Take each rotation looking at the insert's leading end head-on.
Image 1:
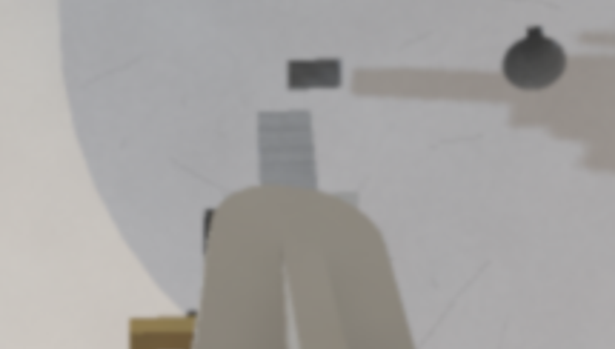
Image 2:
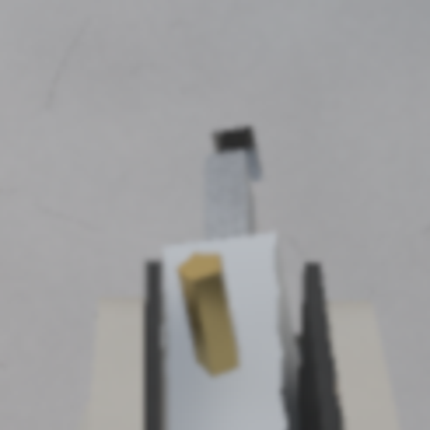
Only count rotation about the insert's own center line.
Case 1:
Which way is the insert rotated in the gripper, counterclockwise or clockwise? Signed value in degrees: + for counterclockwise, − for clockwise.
-11
